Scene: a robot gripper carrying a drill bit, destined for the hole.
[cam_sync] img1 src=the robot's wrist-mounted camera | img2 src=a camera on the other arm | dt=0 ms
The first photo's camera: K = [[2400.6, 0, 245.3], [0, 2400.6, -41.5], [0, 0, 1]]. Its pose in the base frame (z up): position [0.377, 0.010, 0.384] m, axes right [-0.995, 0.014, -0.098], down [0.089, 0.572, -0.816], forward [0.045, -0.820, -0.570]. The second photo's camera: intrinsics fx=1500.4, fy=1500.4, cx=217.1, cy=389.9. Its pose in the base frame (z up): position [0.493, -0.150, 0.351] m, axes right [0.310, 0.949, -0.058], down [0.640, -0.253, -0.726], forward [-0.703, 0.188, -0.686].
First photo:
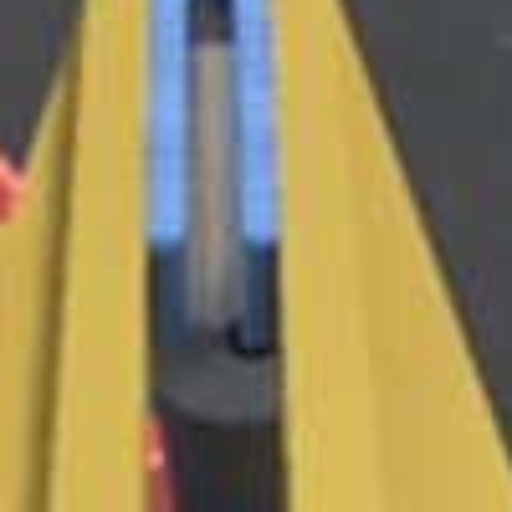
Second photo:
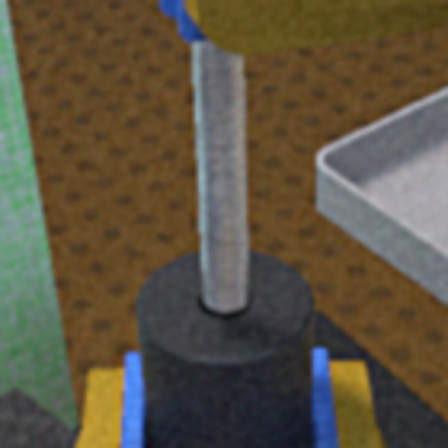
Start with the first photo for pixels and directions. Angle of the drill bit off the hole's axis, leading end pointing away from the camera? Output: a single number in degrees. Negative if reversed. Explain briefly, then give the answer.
If it were straight, the drill bit would be seen about 45° from end-on
It's seen about 43° from end-on
Its tail end leans 45 - 43 = 2° toward the camera, so its leading end points away from the camera
=> 2
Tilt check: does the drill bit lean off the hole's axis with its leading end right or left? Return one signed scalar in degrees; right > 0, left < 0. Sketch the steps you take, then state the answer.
Leading end at (213, 309)
20 mm back along its center line: (210, 109)
If it were straight, that would be at (180, 105)
The difference has a component of 28.8 px right
At about 14.43 px/mm, that's 28.8 / 14.43 = 2.0 mm
Its tail end leans asin(2.0 / 20) = 6° that way, so its leading end points left
=> -6
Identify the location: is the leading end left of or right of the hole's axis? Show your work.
Leading end at (213, 309), hole at (256, 335)
Gap along the axis ≈ 2.2 mm
Pushed straight in, it lands at (216, 331)
Its miss has a component of 38.2 px left
Scale that way ≈ 13.38 px/mm
Offset = 38.2 / 13.38 = 2.9 mm
=> Left
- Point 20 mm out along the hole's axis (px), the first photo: (226, 133)
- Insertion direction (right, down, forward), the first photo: [0.11, 0.80, 0.59]
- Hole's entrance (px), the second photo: (224, 300)
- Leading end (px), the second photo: (226, 302)
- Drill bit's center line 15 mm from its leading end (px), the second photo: (221, 159)
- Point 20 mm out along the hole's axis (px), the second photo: (219, 122)
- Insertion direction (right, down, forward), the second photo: [0.03, 0.73, 0.68]
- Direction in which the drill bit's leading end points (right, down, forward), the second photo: [0.03, 0.80, 0.60]
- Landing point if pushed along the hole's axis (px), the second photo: (226, 321)
